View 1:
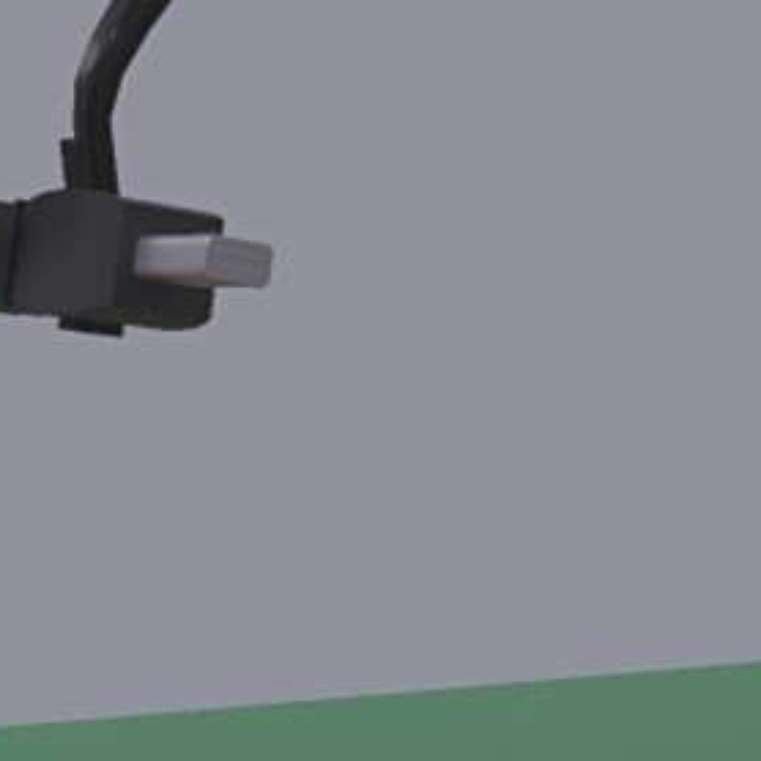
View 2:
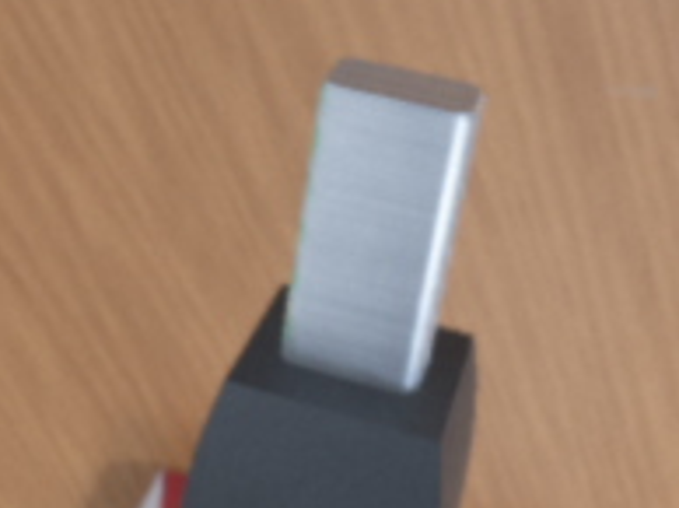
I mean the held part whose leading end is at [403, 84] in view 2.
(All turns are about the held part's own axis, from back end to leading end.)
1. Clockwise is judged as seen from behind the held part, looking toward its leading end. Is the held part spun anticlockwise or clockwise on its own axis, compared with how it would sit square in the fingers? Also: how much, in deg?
19 degrees anticlockwise
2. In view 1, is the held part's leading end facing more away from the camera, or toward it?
Toward
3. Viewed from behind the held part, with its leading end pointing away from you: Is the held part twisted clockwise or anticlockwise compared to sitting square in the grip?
Anticlockwise
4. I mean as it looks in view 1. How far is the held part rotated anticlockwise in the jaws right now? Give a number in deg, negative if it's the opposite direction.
-19
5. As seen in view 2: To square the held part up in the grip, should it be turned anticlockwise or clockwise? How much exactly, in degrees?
19 degrees anticlockwise
